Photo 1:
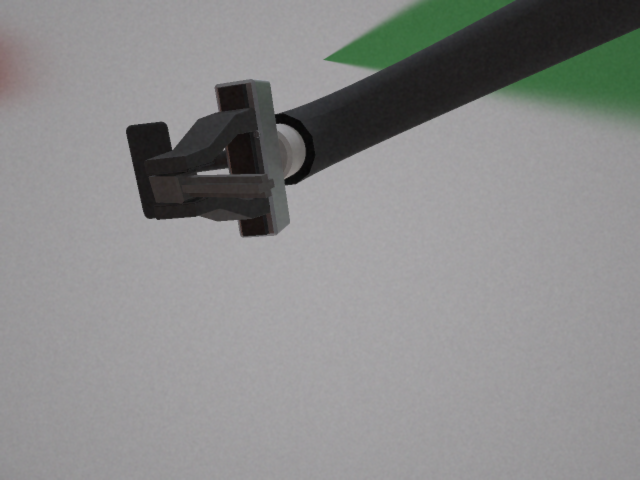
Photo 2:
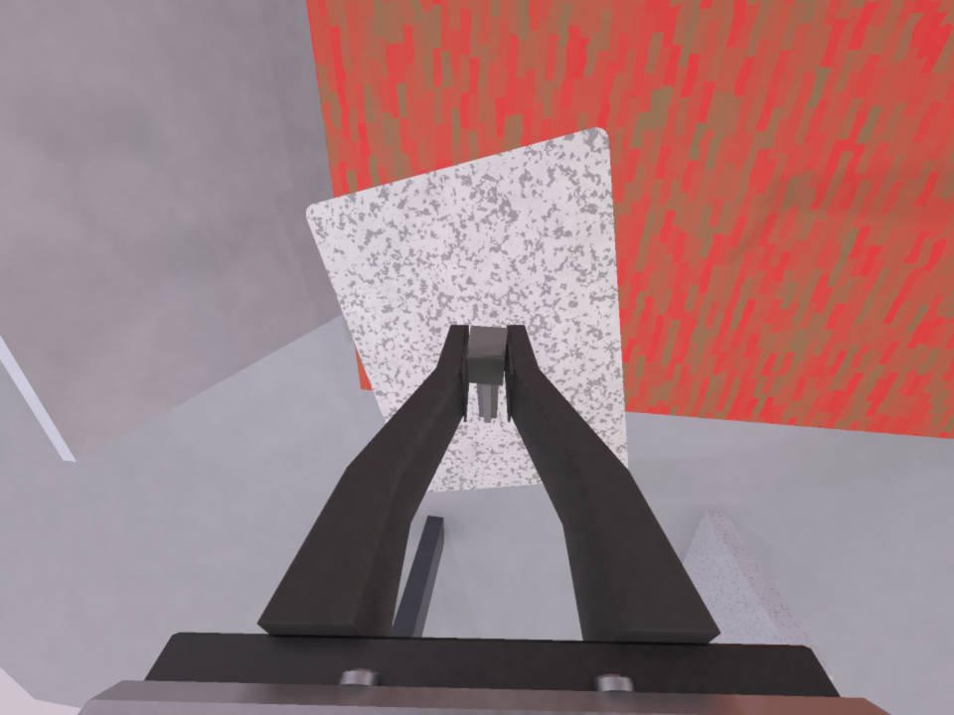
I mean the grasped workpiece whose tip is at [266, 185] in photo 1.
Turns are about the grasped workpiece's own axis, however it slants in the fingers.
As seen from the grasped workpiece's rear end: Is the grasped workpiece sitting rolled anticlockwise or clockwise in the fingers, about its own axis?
clockwise
